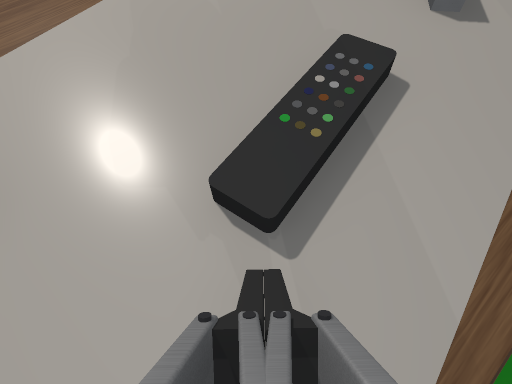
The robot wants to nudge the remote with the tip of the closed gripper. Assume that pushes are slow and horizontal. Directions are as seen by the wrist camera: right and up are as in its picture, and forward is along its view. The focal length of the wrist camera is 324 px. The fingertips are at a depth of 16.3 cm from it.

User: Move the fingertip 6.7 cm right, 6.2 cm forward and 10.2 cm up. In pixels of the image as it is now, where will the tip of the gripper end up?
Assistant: [357, 117]

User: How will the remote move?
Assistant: It slides along with almost no turn.
